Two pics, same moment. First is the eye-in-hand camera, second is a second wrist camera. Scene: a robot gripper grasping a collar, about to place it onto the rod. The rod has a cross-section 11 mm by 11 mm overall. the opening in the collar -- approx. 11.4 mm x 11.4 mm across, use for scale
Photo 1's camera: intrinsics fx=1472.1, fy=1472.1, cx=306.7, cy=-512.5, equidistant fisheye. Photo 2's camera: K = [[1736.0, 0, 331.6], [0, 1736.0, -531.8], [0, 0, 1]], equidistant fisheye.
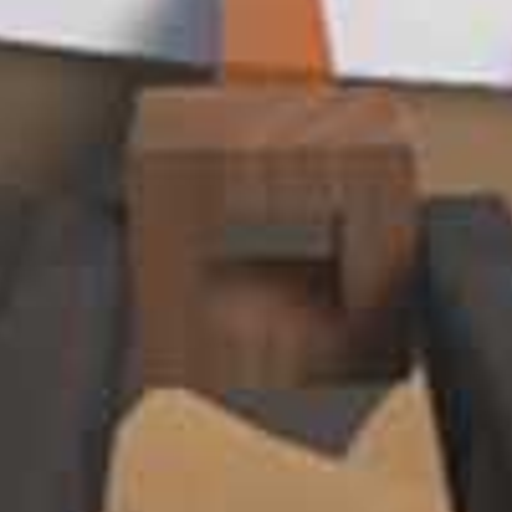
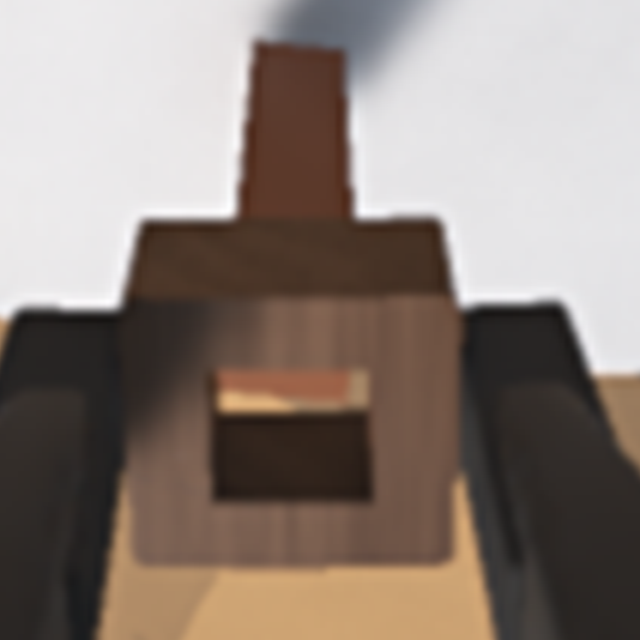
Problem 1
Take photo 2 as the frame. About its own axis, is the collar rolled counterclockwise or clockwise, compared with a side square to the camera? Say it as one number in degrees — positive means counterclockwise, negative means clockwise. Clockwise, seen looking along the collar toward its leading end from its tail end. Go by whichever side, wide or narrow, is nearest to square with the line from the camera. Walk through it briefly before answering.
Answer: Across its leading end, its midline runs from [141, 346] to [443, 345]
Square to the camera, that would run from [141, 342] to [443, 348]
So it's rolled about 2° counterclockwise
Final answer: 2

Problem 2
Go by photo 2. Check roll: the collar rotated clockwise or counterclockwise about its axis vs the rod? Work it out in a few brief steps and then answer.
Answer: Across its leading end, its midline runs from [141, 346] to [443, 345]
Matched to the rod, that would run from [141, 331] to [442, 359]
So it's rolled about 7° counterclockwise
Final answer: Counterclockwise

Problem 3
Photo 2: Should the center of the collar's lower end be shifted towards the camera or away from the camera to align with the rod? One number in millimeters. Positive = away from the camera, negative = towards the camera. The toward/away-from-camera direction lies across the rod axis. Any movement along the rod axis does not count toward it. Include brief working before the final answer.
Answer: Photo 2: leading end at [292, 347], rod at [288, 343]
Photo 1: leading end at [269, 202], rod at [272, 118]
Let g be the gap along the axis, d the offset away from photo 2's camera, and s the offset to the right in photo 2
s ≈ 0.4 mm
In photo 2 it looks 0.4 mm out along the axis: 0.48 g + 0.88 d = 0.4
In photo 1 it looks 7.8 mm out along the axis: 0.38 g - 0.92 d - 0.07 s = 7.8
Solving: g = 9.4 mm, d = -4.6 mm
Final answer: 4.6
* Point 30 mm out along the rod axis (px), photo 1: [281, 261]
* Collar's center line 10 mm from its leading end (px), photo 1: [272, 251]
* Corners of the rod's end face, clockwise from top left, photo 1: [220, 60], [336, 70], [323, 174], [209, 164]
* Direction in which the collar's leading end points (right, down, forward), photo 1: [-0.05, 0.04, 1.00]
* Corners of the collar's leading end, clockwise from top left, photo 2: [135, 214], [445, 212], [441, 467], [148, 468]
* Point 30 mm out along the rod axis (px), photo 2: [283, 544]
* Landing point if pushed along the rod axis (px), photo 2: [293, 294]
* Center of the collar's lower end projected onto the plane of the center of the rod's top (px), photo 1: [267, 161]
